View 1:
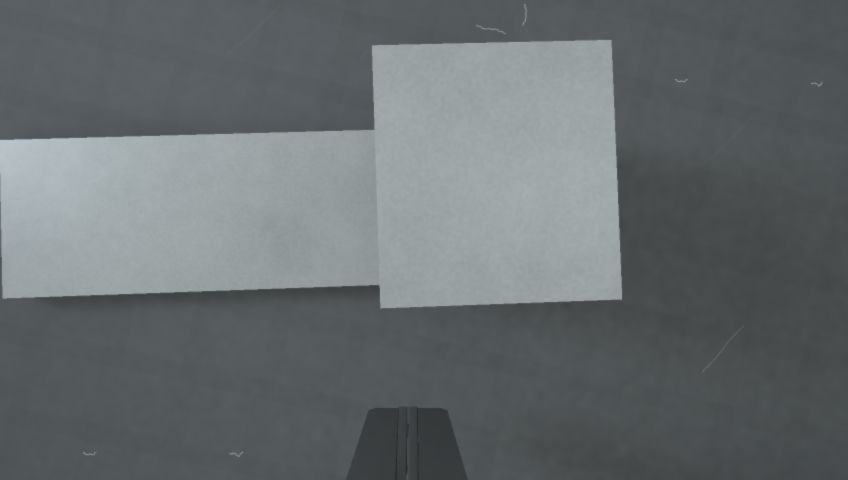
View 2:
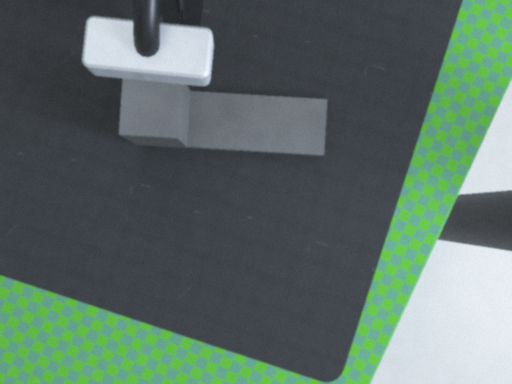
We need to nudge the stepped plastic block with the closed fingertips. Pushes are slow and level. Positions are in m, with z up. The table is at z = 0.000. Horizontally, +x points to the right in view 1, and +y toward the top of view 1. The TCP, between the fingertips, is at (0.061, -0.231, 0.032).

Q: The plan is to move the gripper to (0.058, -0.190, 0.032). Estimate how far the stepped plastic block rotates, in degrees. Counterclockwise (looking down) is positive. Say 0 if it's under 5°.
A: 0

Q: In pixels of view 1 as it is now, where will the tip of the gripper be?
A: (395, 254)

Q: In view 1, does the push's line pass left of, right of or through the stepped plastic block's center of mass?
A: Through it
